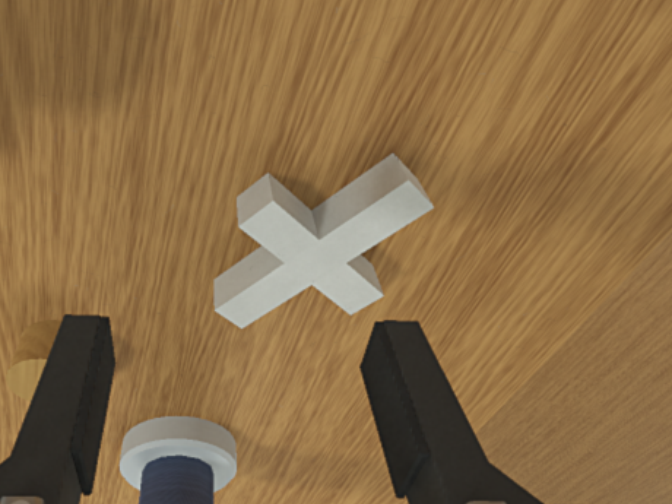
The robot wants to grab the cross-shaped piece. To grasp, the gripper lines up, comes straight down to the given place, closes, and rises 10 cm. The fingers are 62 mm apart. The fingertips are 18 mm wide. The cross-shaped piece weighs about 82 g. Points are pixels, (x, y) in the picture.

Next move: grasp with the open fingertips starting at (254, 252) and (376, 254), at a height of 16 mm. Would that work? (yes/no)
yes
